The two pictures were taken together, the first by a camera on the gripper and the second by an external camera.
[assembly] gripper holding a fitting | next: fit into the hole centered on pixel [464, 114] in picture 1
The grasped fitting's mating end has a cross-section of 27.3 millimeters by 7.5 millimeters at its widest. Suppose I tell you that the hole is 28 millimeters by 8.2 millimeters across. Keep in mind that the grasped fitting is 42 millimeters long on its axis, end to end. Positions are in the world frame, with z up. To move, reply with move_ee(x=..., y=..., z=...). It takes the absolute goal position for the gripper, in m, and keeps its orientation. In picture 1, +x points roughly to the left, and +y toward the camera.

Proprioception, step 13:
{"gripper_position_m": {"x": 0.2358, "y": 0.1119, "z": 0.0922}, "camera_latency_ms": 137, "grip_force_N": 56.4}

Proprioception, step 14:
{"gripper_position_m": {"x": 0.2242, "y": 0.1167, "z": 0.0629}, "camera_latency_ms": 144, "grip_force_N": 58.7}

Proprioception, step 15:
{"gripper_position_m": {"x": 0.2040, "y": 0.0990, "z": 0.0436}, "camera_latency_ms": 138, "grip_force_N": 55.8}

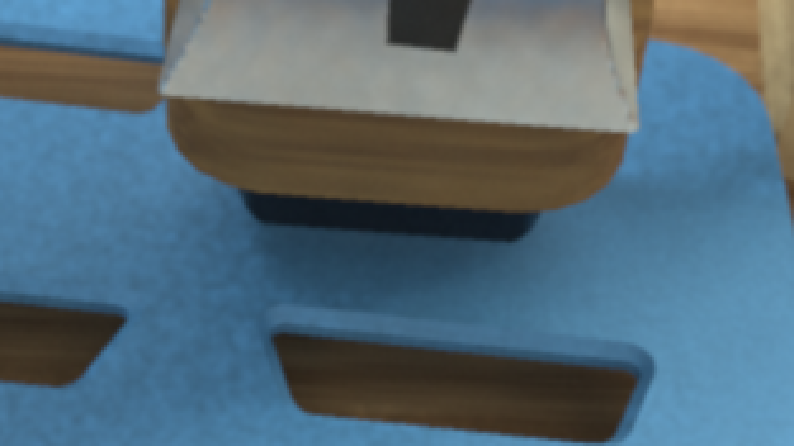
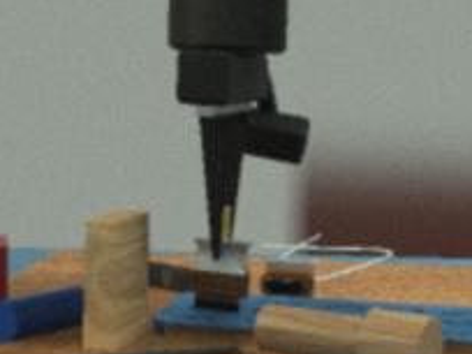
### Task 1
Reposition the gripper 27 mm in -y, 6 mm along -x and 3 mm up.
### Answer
move_ee(x=0.1980, y=0.0720, z=0.0466)

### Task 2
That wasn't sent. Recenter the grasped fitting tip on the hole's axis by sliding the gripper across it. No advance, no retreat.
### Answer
move_ee(x=0.1971, y=0.0854, z=0.0436)

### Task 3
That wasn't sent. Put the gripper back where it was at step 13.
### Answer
move_ee(x=0.2358, y=0.1119, z=0.0922)
